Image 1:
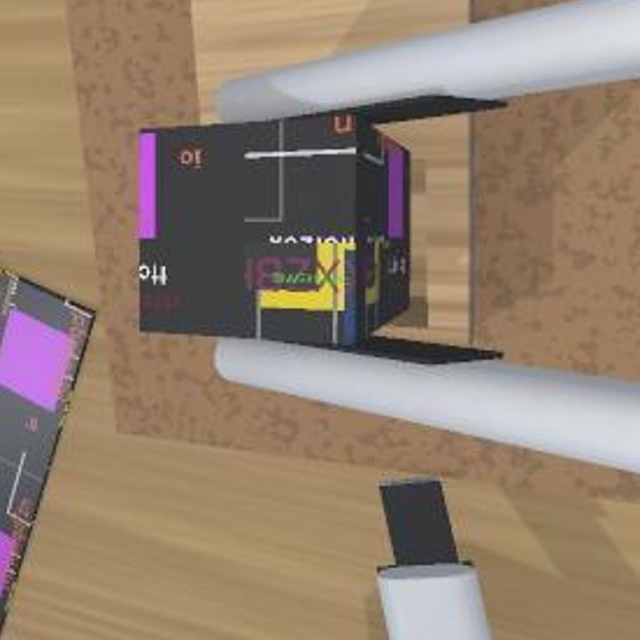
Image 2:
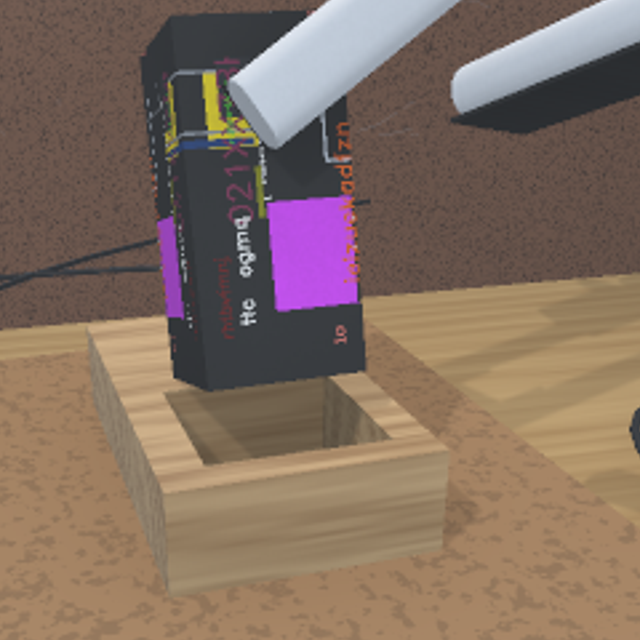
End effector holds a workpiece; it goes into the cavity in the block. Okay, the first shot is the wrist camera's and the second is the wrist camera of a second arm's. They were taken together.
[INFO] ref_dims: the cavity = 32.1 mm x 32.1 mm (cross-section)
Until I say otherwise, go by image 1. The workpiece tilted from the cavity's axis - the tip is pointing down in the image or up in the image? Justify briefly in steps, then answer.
Tip at (328, 230)
50 mm back along its center line: (256, 230)
If it were straight, that would be at (259, 332)
The difference has a component of 95.0 px up in the image
At about 6.84 px/mm, that's 95.0 / 6.84 = 13.9 mm
Its rear end leans asin(13.9 / 50) = 16° that way, so its tip points down in the image
So: down
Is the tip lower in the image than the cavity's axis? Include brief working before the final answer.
Tip at (328, 230), cavity at (333, 244)
Gap along the axis ≈ 5.7 mm
Pushed straight in, it lands at (334, 222)
Its miss has a component of 22.5 px up in the image
Scale that way ≈ 5.02 px/mm
Offset = 22.5 / 5.02 = 4.5 mm
So: no
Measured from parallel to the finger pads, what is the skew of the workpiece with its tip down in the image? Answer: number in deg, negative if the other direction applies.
0
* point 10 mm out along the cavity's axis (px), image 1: (323, 260)
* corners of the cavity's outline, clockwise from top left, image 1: (244, 165), (425, 159), (428, 328), (255, 318)
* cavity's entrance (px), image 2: (270, 414)
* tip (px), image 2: (264, 375)
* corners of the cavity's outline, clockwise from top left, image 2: (162, 392), (324, 371), (393, 439), (205, 467)
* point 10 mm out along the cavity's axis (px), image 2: (270, 361)
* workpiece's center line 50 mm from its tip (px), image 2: (237, 82)
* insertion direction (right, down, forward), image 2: [0.03, 0.91, 0.42]
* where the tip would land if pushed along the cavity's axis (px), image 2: (264, 404)
